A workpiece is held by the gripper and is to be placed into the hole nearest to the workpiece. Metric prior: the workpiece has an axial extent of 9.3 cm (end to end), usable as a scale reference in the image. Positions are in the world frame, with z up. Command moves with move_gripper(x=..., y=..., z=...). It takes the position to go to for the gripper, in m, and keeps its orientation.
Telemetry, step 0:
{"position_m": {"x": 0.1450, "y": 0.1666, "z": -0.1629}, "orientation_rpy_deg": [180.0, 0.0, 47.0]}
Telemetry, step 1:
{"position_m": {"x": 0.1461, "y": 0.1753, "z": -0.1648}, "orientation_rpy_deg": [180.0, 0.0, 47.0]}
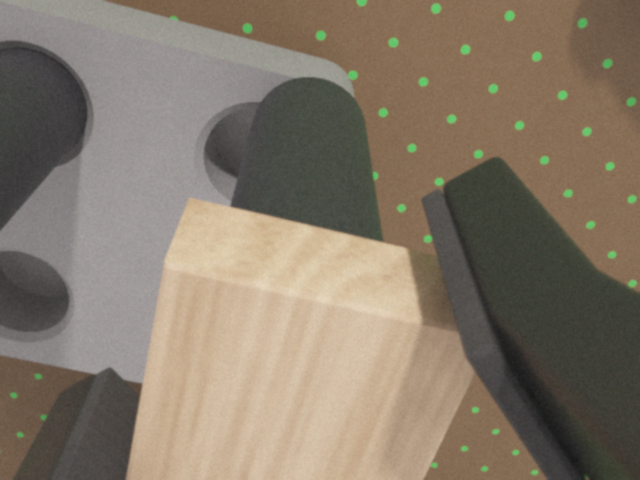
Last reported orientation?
[180.0, 0.0, 47.0]
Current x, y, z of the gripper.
{"x": 0.1461, "y": 0.1753, "z": -0.1648}
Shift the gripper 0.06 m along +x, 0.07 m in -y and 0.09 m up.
move_gripper(x=0.2061, y=0.1053, z=-0.0748)
